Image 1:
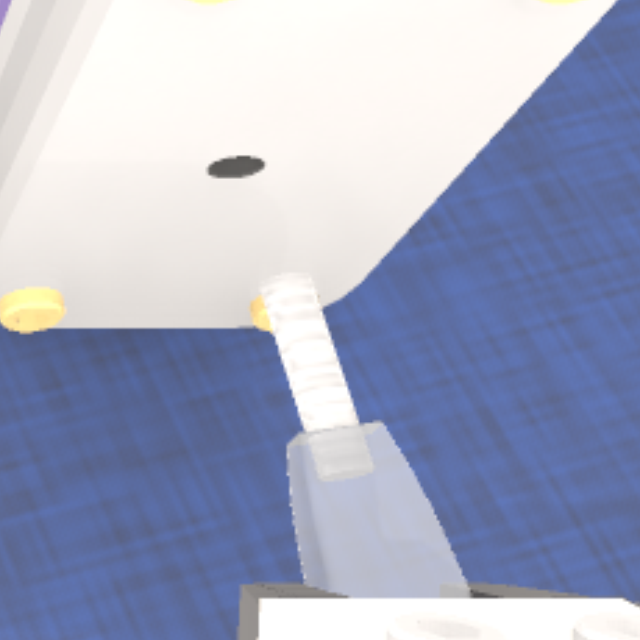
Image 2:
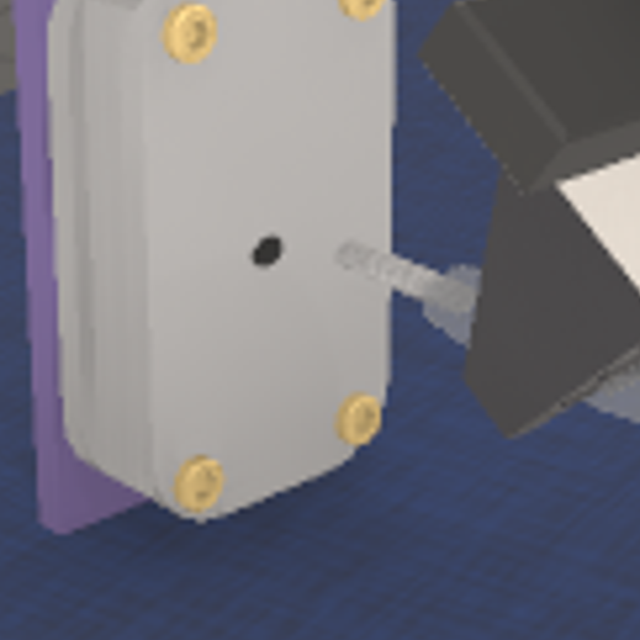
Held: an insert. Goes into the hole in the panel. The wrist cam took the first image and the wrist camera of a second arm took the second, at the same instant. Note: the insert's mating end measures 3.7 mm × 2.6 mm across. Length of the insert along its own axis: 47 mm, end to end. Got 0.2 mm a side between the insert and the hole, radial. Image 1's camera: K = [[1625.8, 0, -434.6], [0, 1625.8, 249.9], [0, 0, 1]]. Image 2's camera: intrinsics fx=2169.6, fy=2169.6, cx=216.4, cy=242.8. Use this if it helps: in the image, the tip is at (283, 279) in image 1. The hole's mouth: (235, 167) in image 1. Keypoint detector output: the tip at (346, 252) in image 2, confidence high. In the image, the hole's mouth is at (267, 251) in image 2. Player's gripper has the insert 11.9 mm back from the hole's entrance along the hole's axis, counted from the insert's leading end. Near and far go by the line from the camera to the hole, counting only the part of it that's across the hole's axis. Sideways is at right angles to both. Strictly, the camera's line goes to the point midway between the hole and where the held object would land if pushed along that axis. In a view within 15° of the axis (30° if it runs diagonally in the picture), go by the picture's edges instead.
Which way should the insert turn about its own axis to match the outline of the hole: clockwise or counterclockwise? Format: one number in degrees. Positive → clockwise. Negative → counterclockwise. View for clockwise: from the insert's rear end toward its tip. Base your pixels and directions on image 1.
7
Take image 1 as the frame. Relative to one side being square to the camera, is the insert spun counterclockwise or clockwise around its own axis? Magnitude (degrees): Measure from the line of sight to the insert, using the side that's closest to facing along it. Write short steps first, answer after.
Across its tip, its midline runs from (259, 283) to (308, 276)
Square to the camera, that would run from (258, 286) to (309, 272)
So it's rolled about 22° clockwise
Final answer: 22° clockwise
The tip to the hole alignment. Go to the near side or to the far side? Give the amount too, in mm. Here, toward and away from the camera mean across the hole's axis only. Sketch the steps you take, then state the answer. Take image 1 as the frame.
Image 1: tip at (283, 279), hole at (235, 167)
Image 2: tip at (346, 252), hole at (267, 251)
Let g be the gap along the axis, d the offset away from image 1's camera, and s the offset to the right in image 1
s ≈ 1.5 mm
In image 1 it looks 8.9 mm out along the axis: 0.87 g + 0.49 d = 8.9
In image 2 it looks -2.9 mm across the axis (down is positive): 0.55 d - 0.84 s = -2.9
Solving: g = 11.9 mm, d = -3.0 mm
Final answer: 3.0 mm to the far side
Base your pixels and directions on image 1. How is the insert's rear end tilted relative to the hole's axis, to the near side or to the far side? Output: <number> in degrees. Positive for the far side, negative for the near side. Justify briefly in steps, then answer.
If it were straight, the insert would be seen about 64° from end-on
It's seen about 71° from end-on
Its rear end leans 71 - 64 = 7° to the far side, so its tip points to the near side
Final answer: 7
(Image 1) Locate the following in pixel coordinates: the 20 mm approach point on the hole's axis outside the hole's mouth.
(290, 397)
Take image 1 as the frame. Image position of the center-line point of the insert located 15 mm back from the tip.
(346, 473)
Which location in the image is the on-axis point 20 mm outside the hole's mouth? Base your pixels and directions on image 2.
(402, 305)
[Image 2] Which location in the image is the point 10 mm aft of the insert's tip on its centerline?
(424, 284)
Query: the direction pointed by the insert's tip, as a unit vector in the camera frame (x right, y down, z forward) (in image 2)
[-0.73, -0.31, 0.61]
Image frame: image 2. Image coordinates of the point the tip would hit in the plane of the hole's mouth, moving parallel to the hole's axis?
(267, 222)
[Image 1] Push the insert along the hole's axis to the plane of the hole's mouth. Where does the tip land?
(251, 144)
